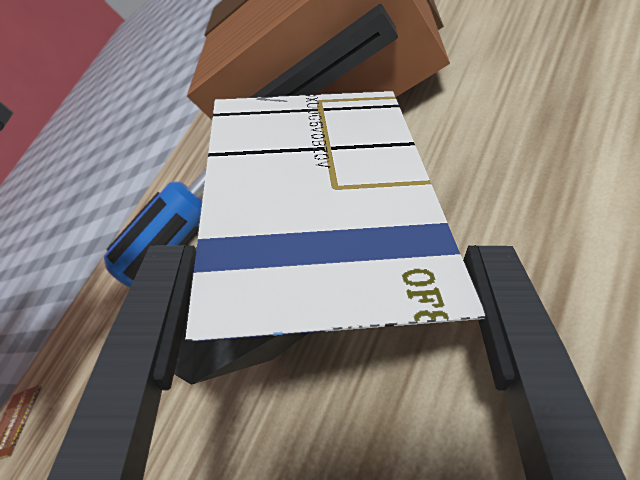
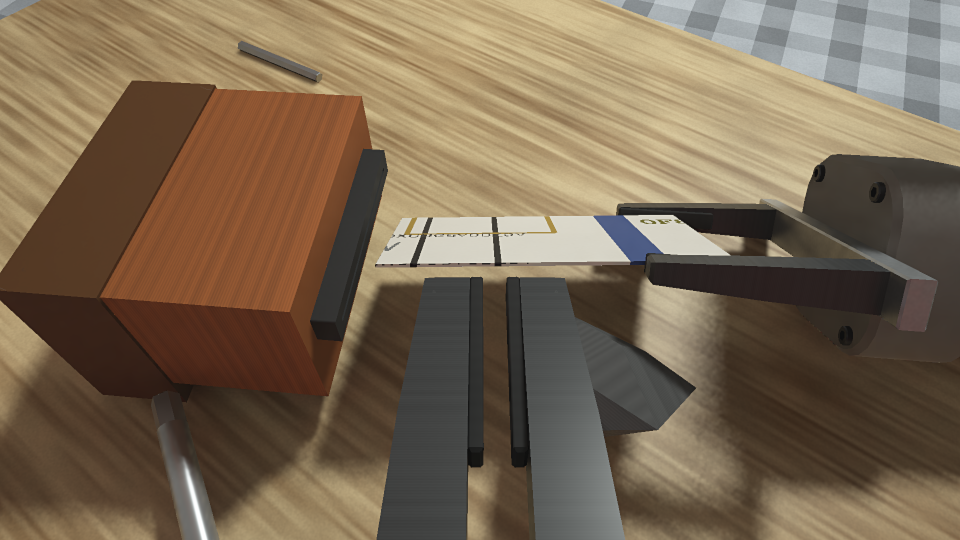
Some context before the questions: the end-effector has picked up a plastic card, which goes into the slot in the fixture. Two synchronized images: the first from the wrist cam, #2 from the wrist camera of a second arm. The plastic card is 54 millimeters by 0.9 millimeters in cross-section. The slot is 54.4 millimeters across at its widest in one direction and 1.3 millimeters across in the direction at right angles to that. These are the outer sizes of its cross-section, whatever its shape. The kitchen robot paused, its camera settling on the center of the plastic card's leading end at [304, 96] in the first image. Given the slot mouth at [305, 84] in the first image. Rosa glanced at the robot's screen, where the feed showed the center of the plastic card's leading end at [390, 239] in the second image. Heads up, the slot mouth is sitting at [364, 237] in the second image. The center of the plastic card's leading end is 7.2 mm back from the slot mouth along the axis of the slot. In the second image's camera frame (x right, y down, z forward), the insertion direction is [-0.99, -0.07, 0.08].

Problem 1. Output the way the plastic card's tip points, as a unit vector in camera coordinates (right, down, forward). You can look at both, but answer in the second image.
[-1.00, 0.01, 0.00]
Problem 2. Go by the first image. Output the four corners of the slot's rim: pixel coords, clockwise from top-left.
[242, 125], [375, 33], [377, 37], [245, 127]
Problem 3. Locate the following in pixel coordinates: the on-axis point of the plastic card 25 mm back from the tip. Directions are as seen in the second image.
[480, 238]
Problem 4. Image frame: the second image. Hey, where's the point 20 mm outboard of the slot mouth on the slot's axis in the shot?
[436, 242]
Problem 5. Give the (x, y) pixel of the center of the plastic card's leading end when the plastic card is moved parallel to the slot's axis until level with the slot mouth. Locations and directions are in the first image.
[305, 84]
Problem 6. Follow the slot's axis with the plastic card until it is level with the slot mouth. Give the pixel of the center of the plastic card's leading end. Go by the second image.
[364, 237]
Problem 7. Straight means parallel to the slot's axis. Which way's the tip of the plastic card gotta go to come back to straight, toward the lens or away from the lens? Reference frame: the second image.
Away
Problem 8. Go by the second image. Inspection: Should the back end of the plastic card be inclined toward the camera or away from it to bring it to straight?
The back end should be inclined 4° toward the camera.
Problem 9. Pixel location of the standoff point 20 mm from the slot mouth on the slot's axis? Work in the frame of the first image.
[303, 120]
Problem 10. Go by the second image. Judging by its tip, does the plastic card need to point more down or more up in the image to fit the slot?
up
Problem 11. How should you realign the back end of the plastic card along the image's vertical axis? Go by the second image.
Tilt it down
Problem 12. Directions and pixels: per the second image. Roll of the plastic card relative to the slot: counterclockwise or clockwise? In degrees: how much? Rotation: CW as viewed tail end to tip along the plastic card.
clockwise, 37°
